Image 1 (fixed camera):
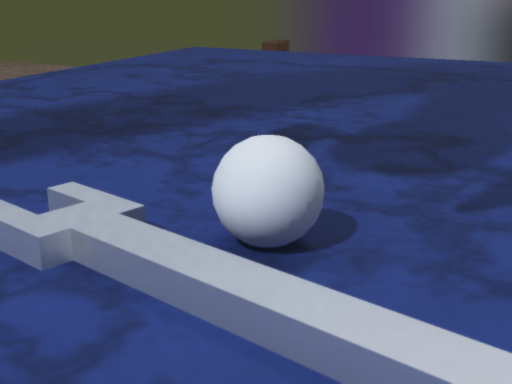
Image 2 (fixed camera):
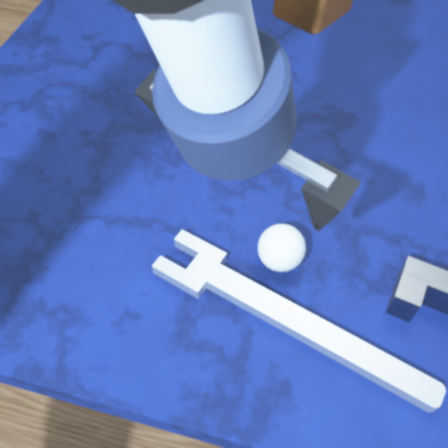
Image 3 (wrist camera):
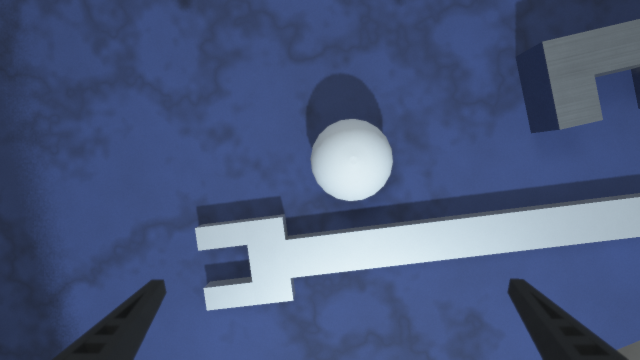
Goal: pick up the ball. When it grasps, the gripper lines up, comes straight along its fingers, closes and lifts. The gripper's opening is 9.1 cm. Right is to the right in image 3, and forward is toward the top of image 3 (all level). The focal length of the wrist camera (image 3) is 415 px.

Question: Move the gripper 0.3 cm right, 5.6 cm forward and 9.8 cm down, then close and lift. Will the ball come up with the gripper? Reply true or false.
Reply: false

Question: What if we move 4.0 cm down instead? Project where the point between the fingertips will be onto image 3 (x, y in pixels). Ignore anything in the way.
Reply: (334, 252)

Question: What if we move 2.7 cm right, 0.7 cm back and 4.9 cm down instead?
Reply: (404, 265)

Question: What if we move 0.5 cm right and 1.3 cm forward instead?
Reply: (353, 238)

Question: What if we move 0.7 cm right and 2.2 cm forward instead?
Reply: (360, 203)
